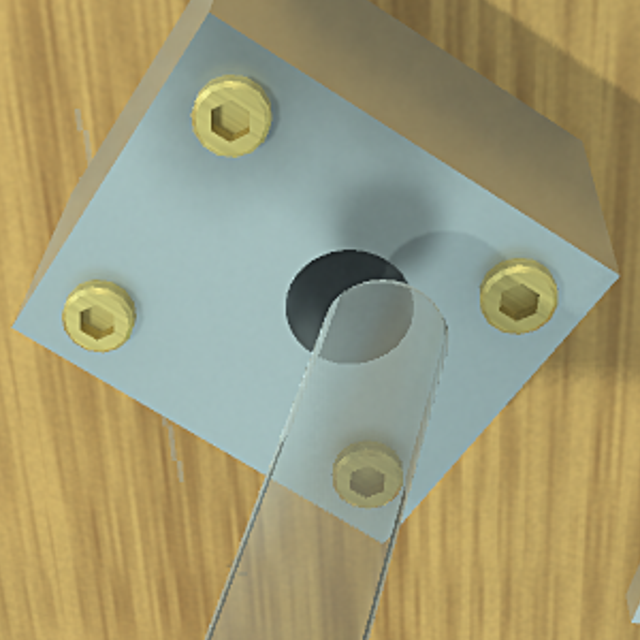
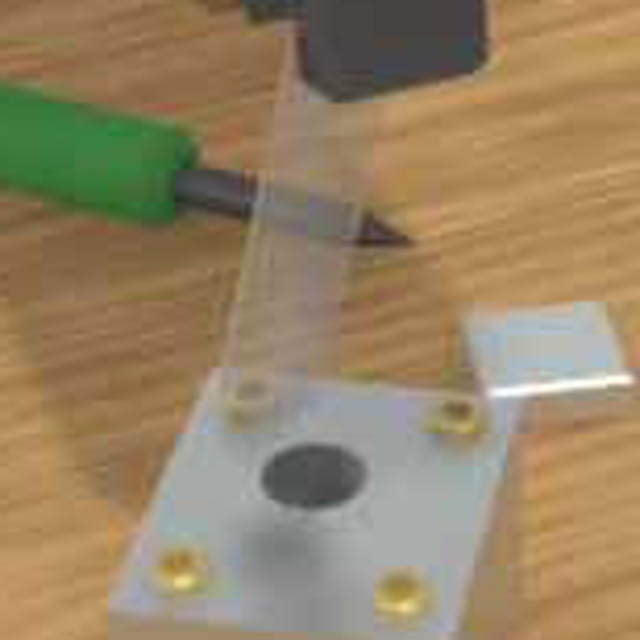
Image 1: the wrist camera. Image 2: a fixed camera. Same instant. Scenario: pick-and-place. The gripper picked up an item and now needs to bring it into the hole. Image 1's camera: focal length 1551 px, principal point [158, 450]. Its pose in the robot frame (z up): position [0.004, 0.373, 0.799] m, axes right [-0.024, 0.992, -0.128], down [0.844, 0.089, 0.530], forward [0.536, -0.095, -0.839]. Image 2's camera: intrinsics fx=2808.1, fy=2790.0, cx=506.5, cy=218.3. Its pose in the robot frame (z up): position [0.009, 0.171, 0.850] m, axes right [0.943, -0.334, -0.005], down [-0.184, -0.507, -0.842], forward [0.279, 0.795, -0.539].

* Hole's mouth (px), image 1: [349, 308]
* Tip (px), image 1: [388, 326]
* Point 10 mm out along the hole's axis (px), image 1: [346, 368]
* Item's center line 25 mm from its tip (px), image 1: [313, 560]
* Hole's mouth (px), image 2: [313, 476]
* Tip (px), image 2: [268, 390]
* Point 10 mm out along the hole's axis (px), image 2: [309, 391]
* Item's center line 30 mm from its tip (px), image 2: [322, 141]
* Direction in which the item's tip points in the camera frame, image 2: [-0.21, 0.76, 0.61]
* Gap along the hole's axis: 8.9 mm
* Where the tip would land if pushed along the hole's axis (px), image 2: [272, 465]
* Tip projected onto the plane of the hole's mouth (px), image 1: [389, 274]

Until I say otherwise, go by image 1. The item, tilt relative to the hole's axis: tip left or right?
Right

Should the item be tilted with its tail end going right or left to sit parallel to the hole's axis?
Right

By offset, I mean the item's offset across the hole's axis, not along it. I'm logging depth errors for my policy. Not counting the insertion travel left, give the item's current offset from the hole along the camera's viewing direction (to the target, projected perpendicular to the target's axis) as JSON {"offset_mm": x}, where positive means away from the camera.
{"offset_mm": -3.0}

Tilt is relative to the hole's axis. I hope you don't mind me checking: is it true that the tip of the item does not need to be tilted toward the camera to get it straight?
Yes

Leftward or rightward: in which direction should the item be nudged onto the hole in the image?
Leftward

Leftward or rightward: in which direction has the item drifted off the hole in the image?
Rightward

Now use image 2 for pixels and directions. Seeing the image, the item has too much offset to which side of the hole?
The left

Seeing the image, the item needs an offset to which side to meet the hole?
The right

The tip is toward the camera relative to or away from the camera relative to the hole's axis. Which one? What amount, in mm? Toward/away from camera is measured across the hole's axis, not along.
Away, 2.0 mm

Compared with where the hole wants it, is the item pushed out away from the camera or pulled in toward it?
Pushed out
